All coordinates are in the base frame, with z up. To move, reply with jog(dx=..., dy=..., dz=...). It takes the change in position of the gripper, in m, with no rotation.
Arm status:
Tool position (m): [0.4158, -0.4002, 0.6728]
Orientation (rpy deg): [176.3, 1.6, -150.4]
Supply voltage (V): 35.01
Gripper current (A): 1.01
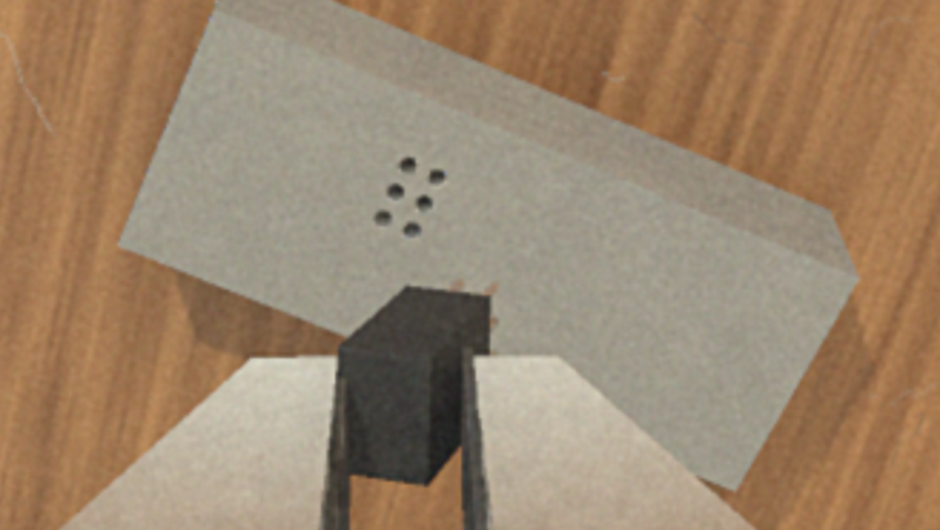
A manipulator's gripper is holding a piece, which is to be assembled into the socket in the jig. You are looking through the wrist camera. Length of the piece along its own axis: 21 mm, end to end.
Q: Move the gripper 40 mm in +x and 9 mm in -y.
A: jog(dx=0.0400, dy=-0.0090, dz=0.0000)
